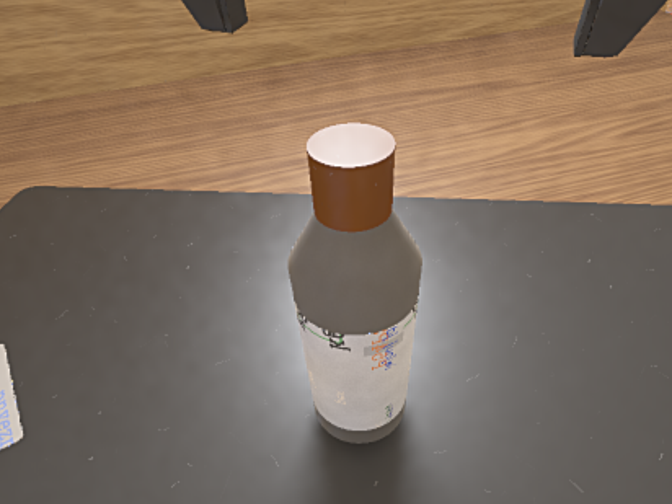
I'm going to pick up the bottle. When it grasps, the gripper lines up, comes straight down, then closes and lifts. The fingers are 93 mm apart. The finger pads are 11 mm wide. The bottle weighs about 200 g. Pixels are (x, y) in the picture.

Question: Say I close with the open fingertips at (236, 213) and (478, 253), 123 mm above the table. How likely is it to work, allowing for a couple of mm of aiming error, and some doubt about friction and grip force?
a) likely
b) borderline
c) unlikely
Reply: a
